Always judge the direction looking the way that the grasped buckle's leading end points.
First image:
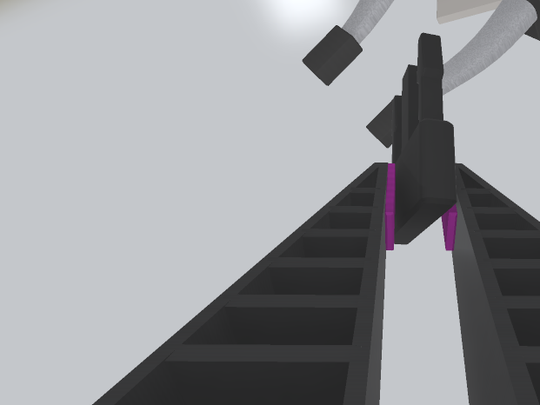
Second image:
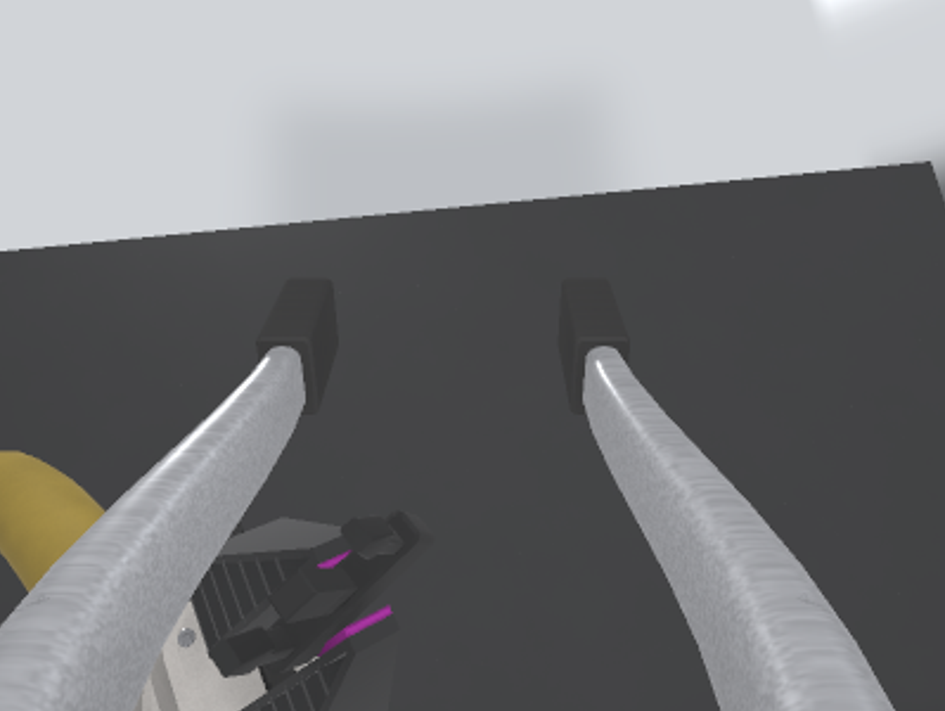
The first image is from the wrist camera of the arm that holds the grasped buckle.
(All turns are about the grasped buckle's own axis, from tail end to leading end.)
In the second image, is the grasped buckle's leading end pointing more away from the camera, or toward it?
Toward
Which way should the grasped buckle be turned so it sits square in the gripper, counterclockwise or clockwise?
Counterclockwise
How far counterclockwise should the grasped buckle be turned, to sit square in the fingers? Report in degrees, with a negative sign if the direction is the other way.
14
